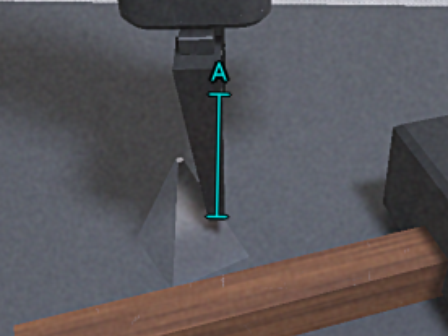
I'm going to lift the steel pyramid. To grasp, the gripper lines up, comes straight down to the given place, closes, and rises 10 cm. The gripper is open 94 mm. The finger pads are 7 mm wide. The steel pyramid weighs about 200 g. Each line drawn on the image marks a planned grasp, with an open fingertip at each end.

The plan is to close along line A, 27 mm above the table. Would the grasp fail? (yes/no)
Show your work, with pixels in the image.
Open fingertips: [219, 94] and [216, 216]
Way in: clear.
The fingers overlap it by 5 mm from their tips.
They only catch its edge, so the first finger pushes it aside.
Answer: yes
